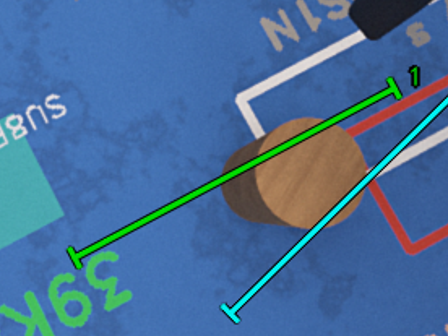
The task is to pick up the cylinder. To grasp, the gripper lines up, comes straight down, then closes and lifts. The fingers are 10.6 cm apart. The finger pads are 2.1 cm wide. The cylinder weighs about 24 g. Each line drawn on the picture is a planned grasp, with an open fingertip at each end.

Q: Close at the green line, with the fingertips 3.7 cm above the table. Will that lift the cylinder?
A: Yes.
